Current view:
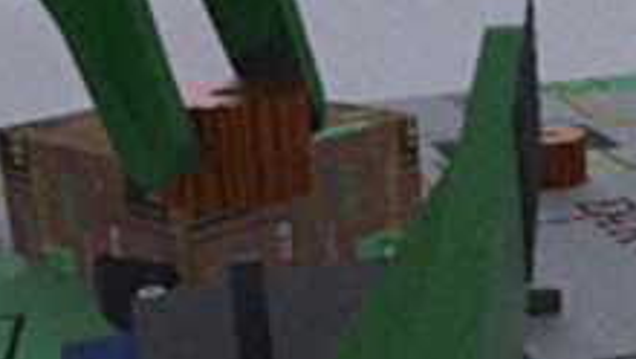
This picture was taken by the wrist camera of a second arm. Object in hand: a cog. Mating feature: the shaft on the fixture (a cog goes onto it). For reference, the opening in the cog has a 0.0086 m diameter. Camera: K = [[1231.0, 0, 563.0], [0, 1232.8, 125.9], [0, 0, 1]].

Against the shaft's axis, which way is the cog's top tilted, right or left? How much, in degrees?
right, 0.4°
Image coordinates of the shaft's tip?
(245, 257)
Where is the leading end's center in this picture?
(238, 192)
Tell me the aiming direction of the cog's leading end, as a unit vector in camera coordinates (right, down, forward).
[0.04, 0.97, 0.22]
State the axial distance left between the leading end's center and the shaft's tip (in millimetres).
16 mm
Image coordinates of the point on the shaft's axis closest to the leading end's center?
(238, 192)
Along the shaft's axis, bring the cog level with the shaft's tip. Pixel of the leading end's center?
(245, 257)
